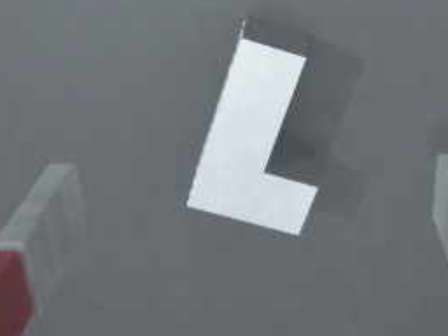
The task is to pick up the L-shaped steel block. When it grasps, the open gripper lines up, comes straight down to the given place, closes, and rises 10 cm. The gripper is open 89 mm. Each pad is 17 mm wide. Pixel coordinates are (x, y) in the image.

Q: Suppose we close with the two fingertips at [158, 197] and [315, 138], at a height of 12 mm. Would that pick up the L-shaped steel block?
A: Yes
